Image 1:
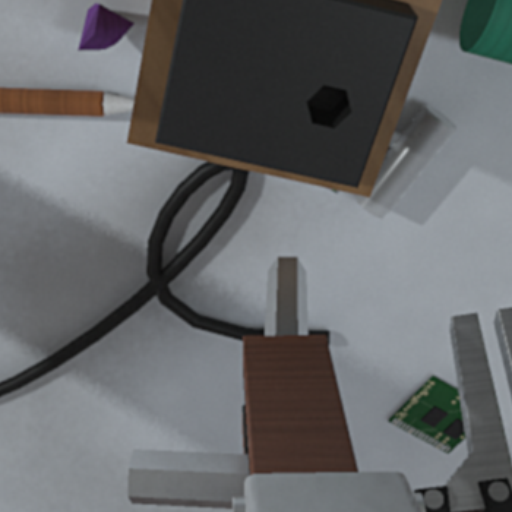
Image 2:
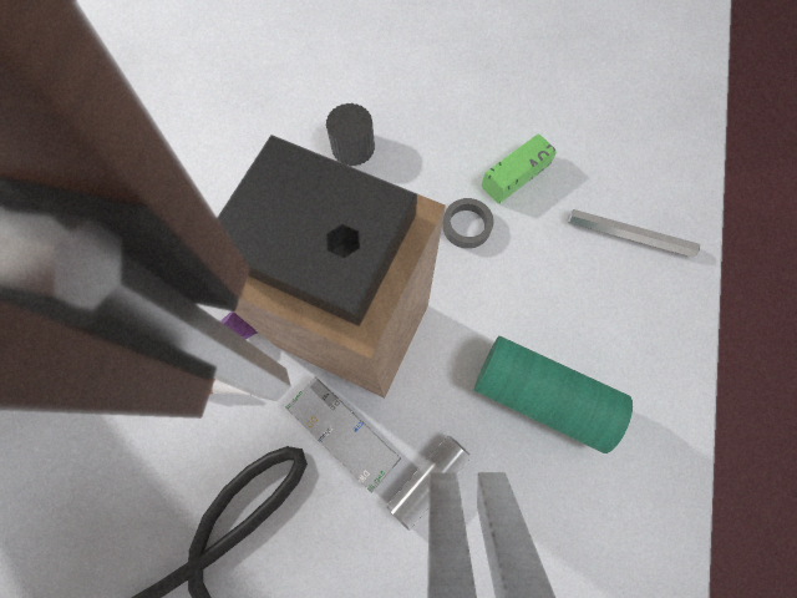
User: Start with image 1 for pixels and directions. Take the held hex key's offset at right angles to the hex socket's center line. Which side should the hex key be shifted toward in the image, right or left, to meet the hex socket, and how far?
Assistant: Right, 15.6 mm
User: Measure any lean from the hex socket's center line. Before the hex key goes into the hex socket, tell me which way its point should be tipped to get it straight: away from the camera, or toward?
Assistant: Toward
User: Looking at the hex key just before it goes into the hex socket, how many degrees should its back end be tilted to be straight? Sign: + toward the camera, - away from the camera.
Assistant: -2°
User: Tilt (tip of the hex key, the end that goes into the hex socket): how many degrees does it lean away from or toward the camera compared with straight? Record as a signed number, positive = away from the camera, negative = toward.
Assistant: 2°
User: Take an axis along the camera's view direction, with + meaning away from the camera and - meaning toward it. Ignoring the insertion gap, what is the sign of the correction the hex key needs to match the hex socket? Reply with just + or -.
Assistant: -
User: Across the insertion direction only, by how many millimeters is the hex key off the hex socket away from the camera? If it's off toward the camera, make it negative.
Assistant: +40.8 mm
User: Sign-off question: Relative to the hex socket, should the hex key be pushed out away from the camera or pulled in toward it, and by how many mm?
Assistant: In toward the camera, 40.8 mm
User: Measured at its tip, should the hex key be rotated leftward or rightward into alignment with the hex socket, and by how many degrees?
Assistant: Leftward, 3°
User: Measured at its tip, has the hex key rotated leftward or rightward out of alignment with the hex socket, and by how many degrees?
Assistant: Rightward, 3°
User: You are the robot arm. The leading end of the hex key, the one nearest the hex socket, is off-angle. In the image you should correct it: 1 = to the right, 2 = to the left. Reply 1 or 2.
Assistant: 2
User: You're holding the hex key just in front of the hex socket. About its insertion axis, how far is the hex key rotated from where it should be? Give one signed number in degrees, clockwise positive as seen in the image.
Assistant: -14°
